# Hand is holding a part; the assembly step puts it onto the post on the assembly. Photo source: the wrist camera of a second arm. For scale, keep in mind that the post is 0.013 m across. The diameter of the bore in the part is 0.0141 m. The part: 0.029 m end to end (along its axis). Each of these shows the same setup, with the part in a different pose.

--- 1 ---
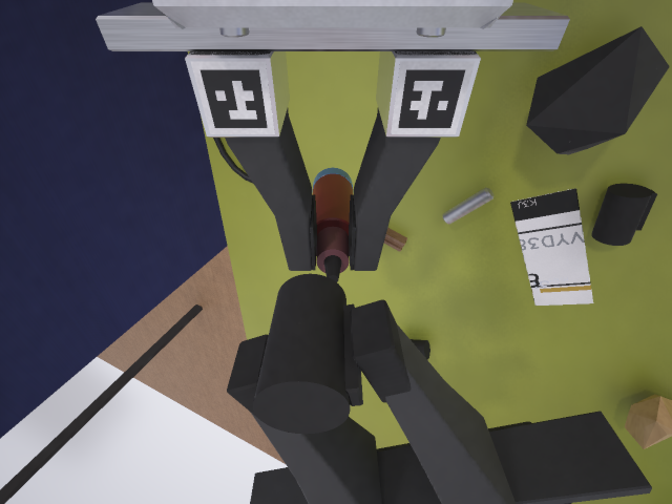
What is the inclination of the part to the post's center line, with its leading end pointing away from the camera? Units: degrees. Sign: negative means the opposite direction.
+2
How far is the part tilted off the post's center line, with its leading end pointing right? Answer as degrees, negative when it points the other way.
+1

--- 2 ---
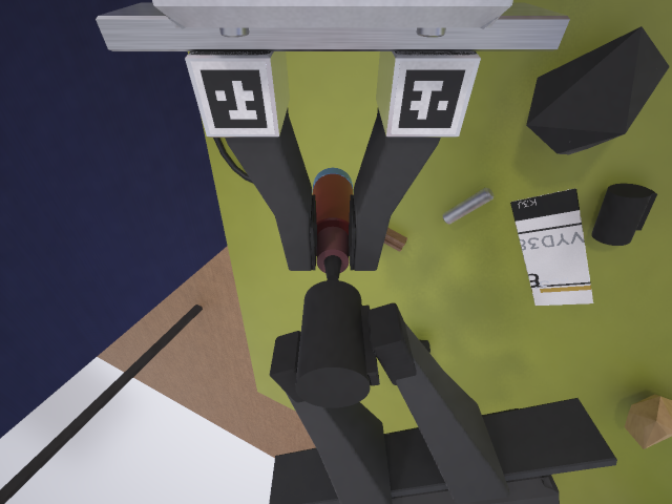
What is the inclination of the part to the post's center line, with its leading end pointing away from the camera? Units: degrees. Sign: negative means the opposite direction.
0
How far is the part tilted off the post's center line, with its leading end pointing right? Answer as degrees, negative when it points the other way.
0

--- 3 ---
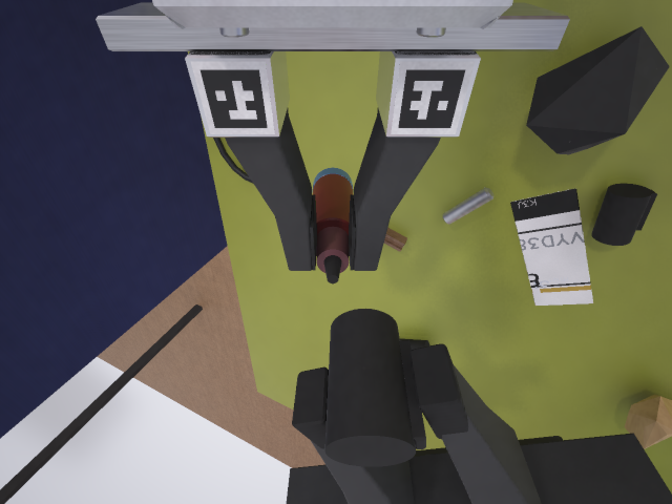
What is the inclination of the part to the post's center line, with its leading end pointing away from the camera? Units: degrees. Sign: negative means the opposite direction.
-4
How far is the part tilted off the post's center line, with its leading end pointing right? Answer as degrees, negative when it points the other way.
+2

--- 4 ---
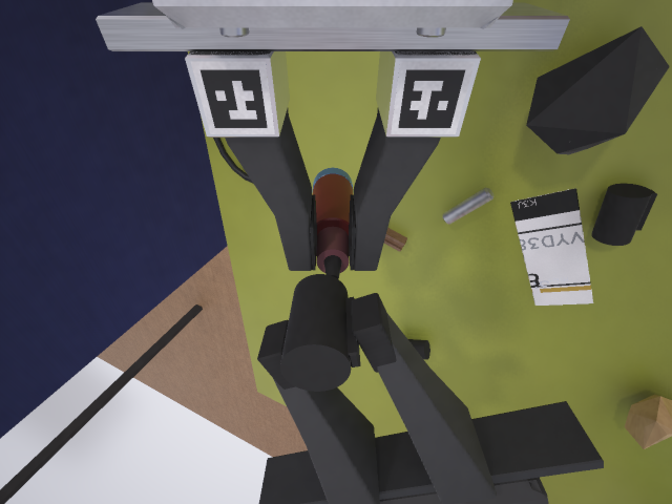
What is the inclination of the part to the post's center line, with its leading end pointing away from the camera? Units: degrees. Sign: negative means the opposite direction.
+5
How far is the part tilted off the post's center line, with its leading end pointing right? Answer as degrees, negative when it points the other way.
+1

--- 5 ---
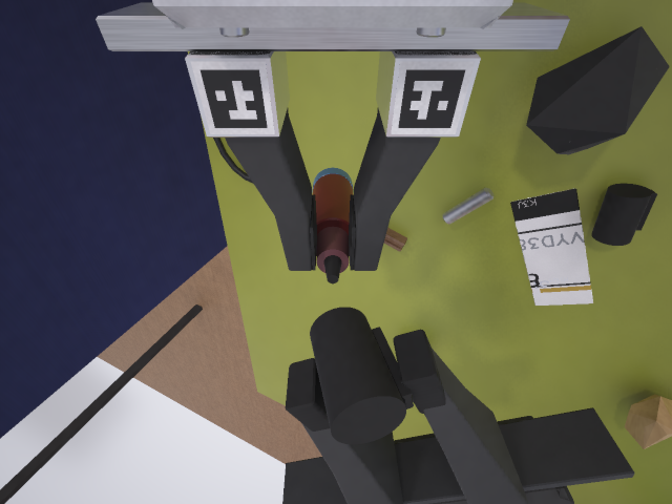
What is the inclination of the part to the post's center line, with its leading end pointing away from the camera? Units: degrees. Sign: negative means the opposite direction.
+5
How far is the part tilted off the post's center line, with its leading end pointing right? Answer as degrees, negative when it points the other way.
-13

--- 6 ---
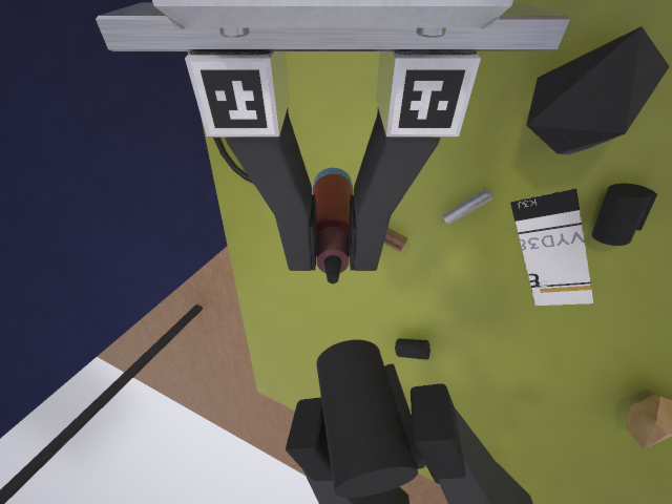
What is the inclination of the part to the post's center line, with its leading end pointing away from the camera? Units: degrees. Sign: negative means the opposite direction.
-4
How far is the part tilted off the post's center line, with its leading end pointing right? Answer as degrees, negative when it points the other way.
-10

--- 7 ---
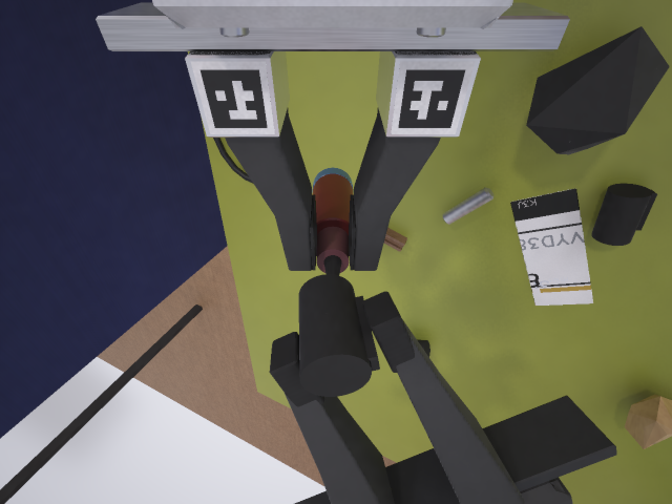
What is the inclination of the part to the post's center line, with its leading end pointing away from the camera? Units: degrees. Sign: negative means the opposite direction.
+1
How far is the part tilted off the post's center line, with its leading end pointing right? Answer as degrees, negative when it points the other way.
-5

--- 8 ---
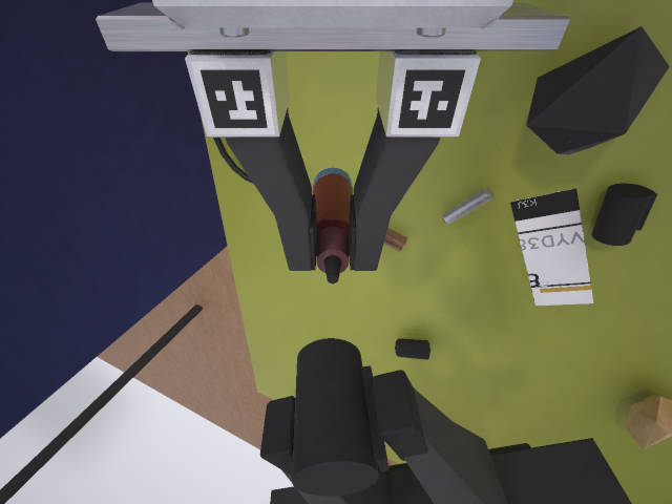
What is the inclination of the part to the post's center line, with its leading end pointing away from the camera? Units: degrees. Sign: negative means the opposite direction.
+1
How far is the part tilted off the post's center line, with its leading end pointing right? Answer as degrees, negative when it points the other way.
-3
